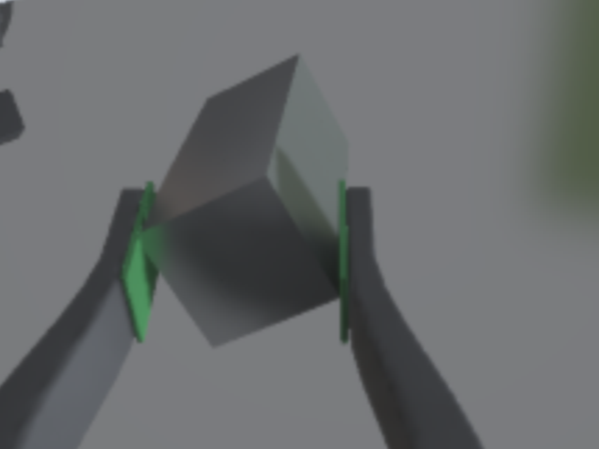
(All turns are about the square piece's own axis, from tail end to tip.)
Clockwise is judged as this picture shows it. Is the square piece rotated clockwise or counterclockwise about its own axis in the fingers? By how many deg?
26° counterclockwise
